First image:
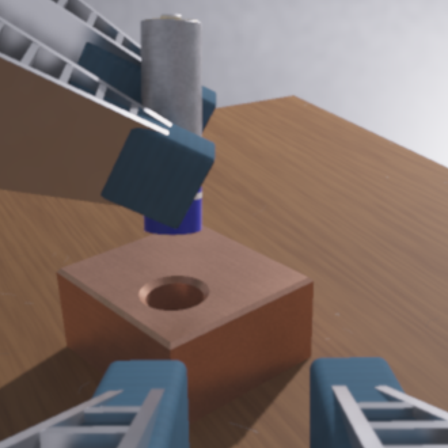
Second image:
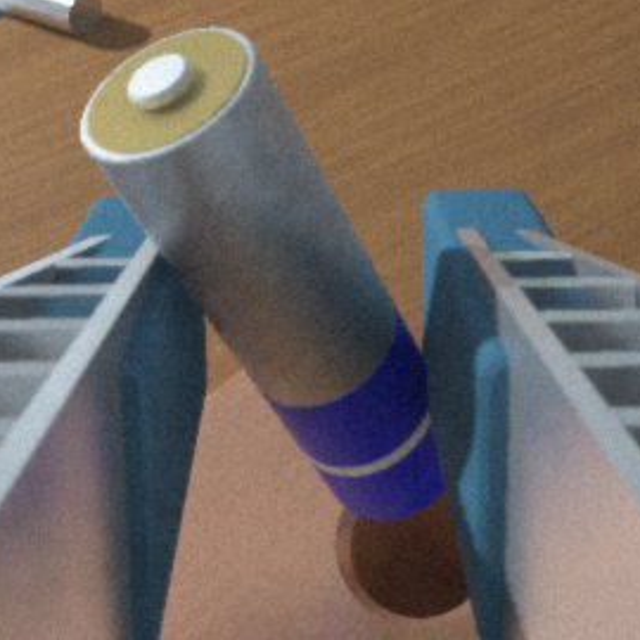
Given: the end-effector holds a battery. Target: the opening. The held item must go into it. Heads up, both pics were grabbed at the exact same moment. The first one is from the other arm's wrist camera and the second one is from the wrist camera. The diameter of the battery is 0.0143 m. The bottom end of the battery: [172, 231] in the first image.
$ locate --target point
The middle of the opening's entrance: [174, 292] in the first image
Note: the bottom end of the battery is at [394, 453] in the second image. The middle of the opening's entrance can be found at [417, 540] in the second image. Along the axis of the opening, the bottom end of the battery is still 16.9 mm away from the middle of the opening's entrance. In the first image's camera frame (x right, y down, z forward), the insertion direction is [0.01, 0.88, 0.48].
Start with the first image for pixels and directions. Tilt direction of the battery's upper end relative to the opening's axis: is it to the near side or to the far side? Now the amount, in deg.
15° to the far side
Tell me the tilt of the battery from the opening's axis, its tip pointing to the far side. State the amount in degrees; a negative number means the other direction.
-15
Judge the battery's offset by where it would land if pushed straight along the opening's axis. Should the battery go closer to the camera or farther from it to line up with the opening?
Closer
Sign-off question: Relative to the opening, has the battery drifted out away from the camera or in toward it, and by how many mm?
Out away from the camera, 1.3 mm
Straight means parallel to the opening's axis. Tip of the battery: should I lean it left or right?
Right.
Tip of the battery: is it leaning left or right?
Left.
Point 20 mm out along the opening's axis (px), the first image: [170, 222]
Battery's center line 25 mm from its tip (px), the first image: [171, 129]
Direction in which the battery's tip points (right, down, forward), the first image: [-0.01, 0.97, 0.22]
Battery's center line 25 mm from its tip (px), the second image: [297, 298]
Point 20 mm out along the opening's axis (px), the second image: [406, 438]
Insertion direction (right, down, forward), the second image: [0.11, 0.77, 0.63]
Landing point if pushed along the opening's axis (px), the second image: [405, 538]
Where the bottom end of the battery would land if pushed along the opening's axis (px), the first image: [176, 289]
